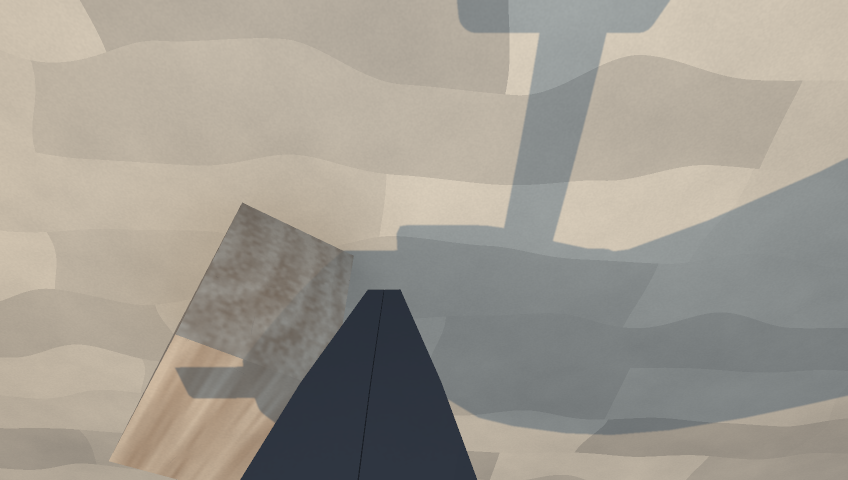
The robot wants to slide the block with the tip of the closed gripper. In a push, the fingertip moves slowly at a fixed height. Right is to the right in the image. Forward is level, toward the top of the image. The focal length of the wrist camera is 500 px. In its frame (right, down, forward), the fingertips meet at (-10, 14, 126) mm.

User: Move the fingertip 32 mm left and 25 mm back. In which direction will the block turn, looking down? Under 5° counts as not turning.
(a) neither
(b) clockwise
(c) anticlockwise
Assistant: a

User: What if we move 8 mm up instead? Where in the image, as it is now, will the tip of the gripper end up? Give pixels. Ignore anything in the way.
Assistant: (383, 320)

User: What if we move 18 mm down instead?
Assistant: (388, 250)

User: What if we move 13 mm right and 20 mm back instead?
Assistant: (436, 347)

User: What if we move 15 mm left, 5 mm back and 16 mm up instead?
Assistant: (318, 359)

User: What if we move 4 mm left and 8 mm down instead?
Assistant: (369, 274)

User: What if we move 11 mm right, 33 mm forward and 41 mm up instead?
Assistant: (431, 331)

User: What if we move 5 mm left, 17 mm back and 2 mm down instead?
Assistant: (371, 336)
